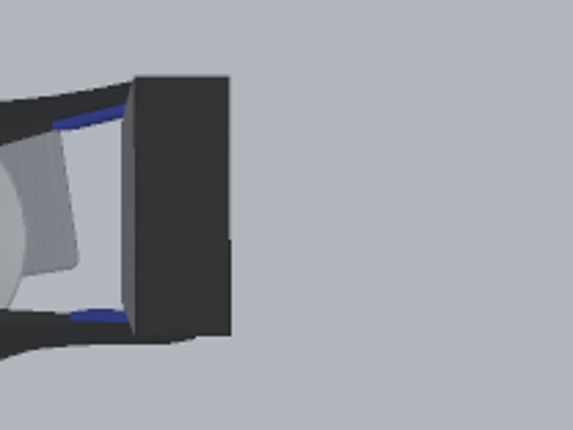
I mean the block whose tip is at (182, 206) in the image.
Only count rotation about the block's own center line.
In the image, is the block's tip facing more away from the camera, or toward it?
Toward

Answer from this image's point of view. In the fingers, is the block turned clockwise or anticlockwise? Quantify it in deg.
5.0 degrees clockwise
